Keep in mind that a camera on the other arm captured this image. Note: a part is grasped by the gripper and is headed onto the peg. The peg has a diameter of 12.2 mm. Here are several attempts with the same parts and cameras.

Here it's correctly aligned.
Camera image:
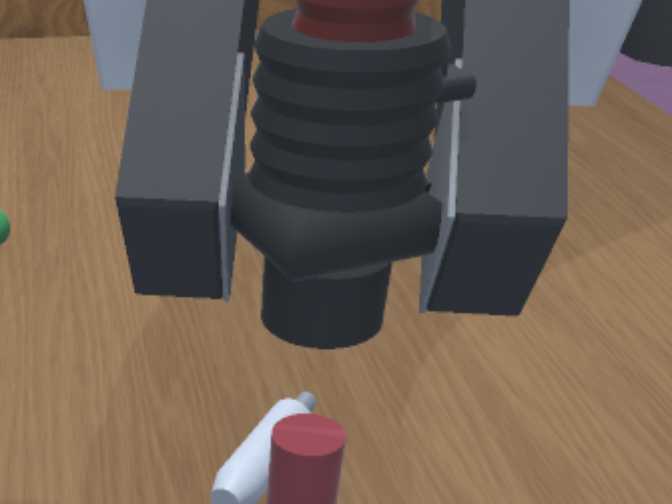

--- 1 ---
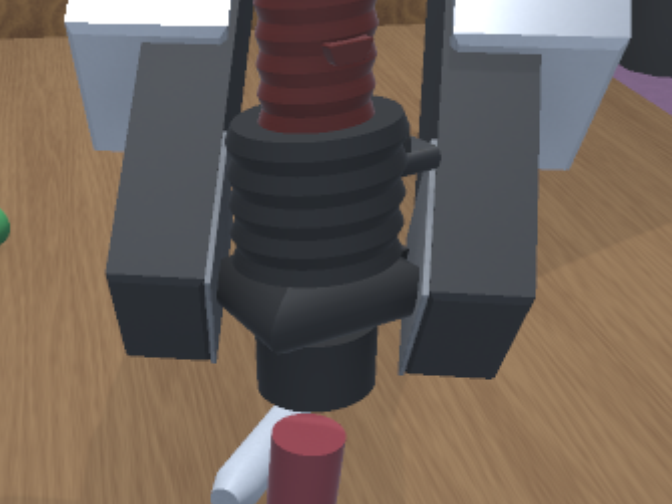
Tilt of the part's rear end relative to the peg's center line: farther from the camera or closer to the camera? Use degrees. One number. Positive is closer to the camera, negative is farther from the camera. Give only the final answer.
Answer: -2
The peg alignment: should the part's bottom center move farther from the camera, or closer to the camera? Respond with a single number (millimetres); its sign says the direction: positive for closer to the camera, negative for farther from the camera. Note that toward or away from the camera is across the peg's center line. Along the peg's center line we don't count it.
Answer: -2.4
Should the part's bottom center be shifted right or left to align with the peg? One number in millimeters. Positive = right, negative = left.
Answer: -0.2
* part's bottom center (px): (315, 383)
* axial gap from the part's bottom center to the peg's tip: 10.8 mm
